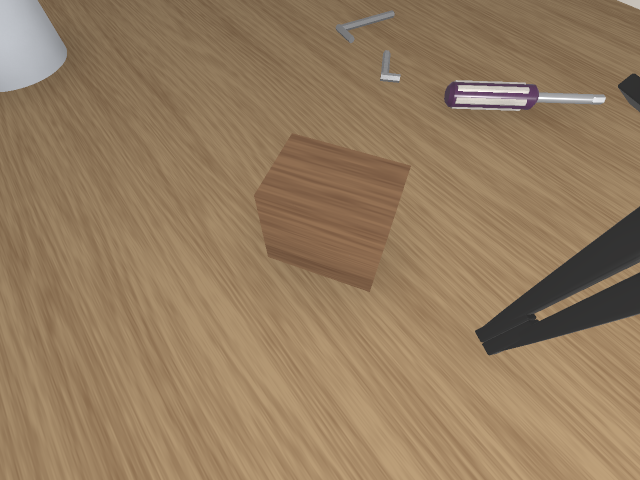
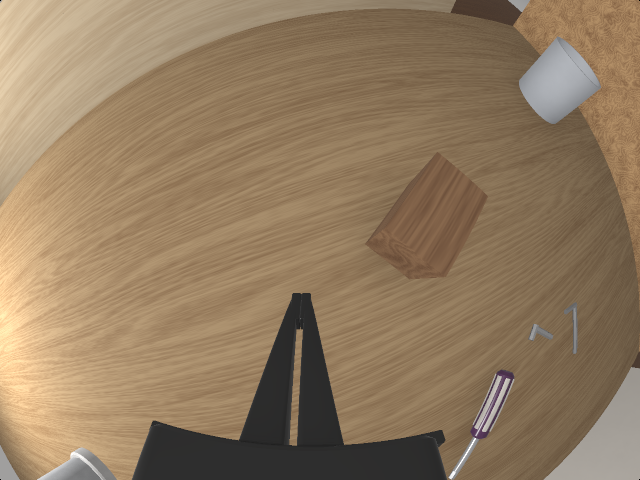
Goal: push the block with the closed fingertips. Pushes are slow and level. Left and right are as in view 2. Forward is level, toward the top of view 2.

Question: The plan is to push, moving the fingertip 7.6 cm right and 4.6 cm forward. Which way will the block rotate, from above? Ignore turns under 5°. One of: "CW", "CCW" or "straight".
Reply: straight

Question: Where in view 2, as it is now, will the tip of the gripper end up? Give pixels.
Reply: [406, 232]

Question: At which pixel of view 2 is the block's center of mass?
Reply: [424, 221]

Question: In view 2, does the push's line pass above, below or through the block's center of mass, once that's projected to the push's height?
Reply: Through it

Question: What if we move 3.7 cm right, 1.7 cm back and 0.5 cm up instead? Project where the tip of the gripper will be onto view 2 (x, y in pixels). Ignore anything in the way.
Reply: [356, 324]
